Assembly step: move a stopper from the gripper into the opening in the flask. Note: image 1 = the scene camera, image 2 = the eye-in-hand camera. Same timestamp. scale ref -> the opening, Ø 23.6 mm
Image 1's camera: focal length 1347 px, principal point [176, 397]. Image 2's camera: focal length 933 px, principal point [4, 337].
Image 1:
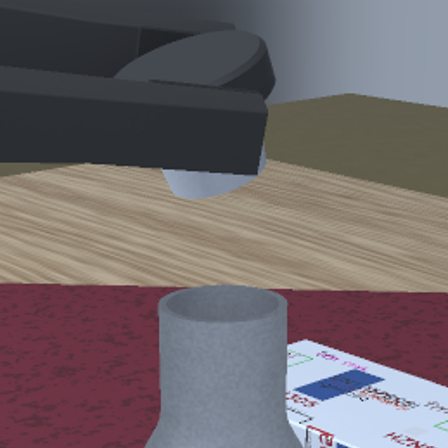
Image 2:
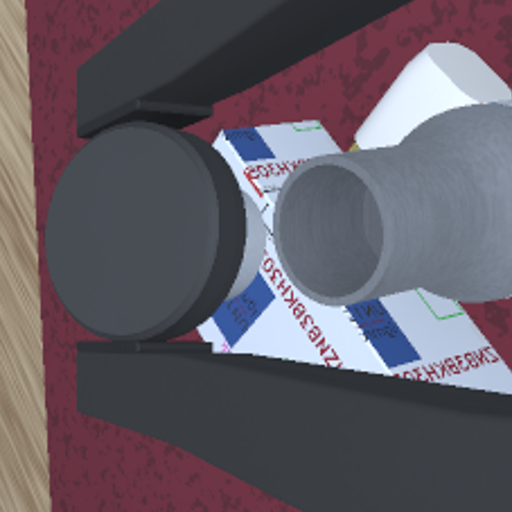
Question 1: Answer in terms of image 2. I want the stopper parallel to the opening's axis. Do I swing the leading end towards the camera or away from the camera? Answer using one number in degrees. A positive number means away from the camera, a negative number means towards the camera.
-17
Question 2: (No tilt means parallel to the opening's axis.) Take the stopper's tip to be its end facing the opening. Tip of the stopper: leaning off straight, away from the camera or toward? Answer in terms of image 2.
Away
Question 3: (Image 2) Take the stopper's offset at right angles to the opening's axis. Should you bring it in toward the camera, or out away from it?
Out away from it
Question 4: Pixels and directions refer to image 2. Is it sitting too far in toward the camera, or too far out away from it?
Too far in toward the camera
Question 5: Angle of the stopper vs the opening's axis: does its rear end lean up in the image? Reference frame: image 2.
yes
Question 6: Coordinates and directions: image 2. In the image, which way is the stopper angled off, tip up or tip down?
Tip down
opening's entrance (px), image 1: [222, 302]
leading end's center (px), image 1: [218, 174]
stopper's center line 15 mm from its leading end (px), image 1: [197, 105]
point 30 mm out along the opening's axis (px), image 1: [222, 159]
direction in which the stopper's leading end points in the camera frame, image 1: [0.29, 0.80, 0.52]
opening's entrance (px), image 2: [328, 231]
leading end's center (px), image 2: [211, 243]
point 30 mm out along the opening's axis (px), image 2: [196, 256]
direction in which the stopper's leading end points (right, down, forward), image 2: [0.71, 0.00, 0.70]
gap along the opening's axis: 27.4 mm
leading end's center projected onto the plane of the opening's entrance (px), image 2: [330, 221]
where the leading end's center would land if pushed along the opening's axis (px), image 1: [219, 305]
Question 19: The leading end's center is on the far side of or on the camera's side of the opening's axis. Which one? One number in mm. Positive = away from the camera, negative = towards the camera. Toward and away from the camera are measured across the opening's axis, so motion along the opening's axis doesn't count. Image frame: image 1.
-1.7
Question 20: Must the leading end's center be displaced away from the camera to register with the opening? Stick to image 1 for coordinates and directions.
yes
